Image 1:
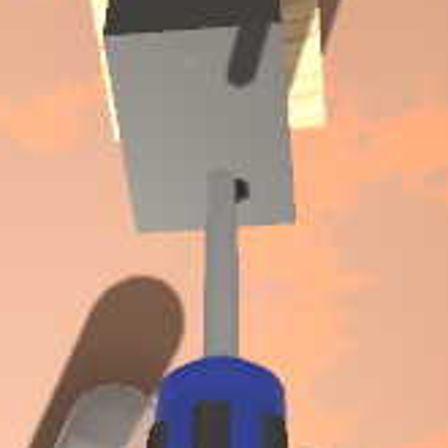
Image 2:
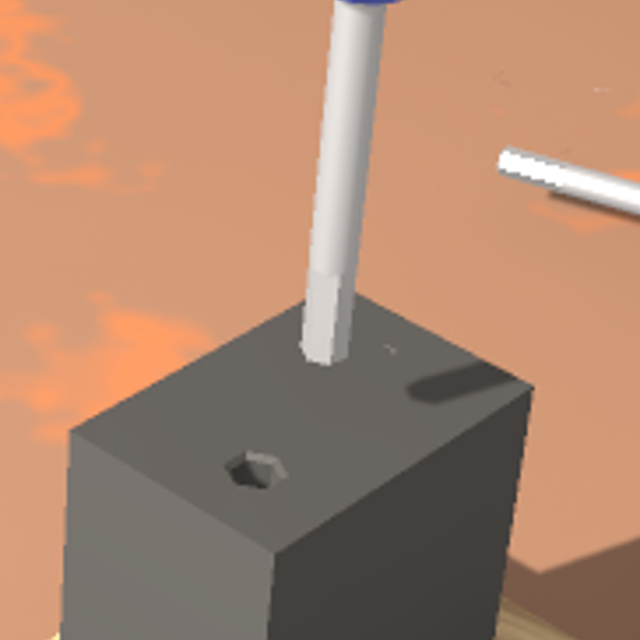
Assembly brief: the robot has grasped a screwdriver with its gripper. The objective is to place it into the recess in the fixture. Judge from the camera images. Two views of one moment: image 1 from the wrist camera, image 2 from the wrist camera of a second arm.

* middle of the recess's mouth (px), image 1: (233, 190)
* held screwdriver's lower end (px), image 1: (221, 176)
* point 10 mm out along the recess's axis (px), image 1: (233, 234)
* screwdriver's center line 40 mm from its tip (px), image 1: (220, 391)
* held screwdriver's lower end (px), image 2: (323, 354)
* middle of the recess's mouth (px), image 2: (255, 470)
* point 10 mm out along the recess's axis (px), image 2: (264, 379)
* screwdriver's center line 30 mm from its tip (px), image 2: (354, 65)
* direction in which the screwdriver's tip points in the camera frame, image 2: [-0.09, 0.85, 0.51]
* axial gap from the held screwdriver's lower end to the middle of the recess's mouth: 8 mm
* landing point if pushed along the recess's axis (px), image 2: (316, 424)
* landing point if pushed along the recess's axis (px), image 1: (221, 142)

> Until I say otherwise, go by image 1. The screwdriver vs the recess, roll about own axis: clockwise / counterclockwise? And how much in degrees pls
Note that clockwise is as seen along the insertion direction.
clockwise, 5°

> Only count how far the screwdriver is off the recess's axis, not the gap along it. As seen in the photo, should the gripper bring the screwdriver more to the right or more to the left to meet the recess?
It should bring it more to the right.

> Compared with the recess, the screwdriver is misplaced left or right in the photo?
Left

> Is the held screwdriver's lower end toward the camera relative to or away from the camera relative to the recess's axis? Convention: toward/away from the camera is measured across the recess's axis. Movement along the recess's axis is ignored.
toward
